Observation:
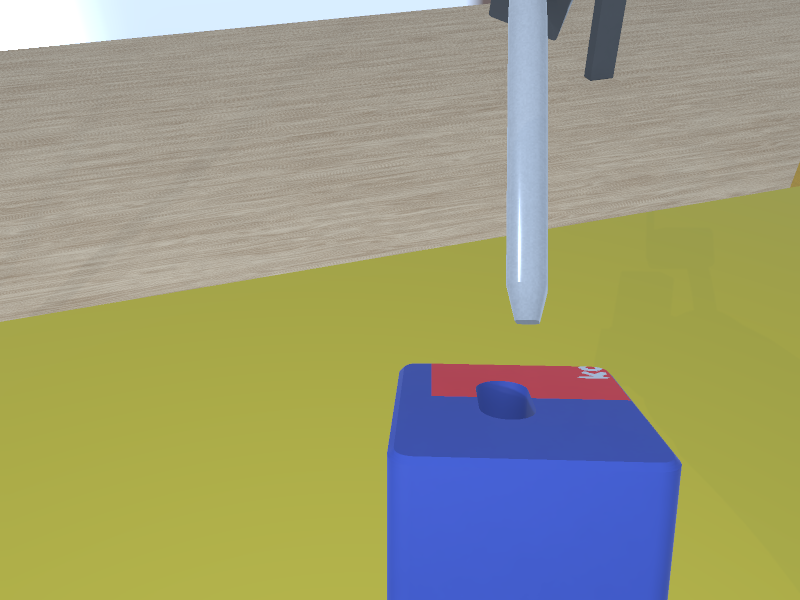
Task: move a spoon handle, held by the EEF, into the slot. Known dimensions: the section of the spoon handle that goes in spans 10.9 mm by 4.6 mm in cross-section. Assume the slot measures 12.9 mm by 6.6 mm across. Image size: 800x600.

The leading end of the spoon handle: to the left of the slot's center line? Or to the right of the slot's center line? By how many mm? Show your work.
Leading end at x=527, y=322, slot at x=504, y=398
Gap along the axis ≈ 9.6 mm
Pushed straight in, it lands at x=523, y=399
Its miss has a component of 19.1 px to the right
Scale that way ≈ 8.43 px/mm
Offset = 19.1 / 8.43 = 2.3 mm
So: Right, 2.3 mm

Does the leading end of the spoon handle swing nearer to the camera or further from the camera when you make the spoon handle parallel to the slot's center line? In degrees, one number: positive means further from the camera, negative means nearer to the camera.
19

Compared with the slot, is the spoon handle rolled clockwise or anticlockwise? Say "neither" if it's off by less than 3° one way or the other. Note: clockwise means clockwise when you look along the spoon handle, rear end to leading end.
Clockwise
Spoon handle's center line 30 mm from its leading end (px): x=528, y=77
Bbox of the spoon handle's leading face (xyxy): [514, 319, 539, 324]
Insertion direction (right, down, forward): [0.00, 0.98, 0.22]
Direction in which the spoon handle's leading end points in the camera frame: [-0.03, 0.99, -0.11]
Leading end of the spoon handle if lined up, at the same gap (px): x=507, y=321
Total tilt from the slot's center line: 19°
